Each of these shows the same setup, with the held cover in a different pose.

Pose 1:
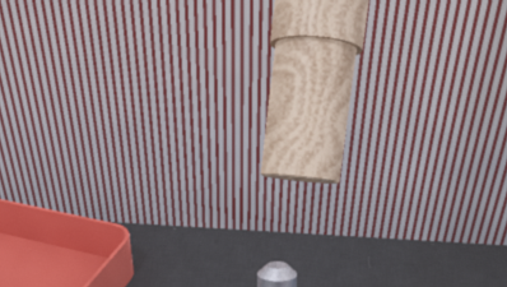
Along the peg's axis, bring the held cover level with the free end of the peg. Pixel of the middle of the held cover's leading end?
[296, 266]

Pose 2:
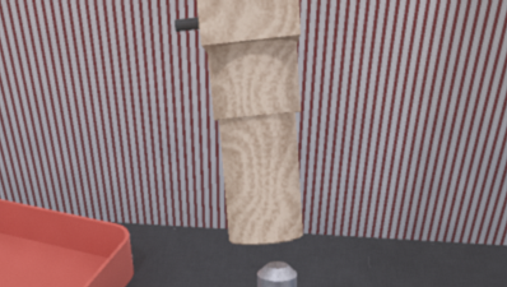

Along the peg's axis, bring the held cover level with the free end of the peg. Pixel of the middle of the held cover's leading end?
[265, 259]

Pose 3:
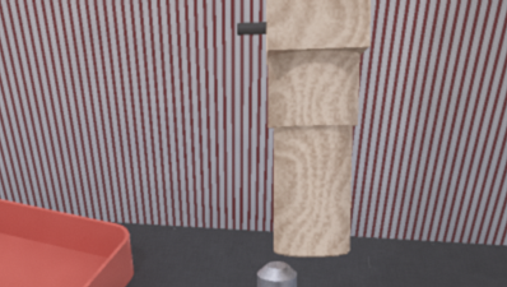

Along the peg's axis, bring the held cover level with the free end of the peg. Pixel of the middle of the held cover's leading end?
[310, 265]

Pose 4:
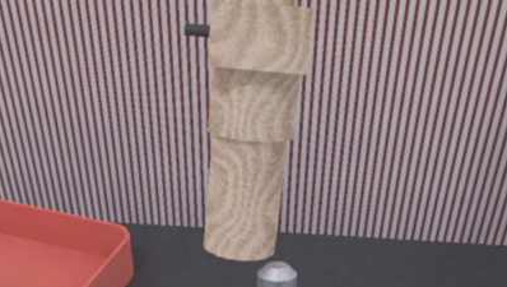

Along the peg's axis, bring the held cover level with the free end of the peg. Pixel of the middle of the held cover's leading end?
[238, 253]
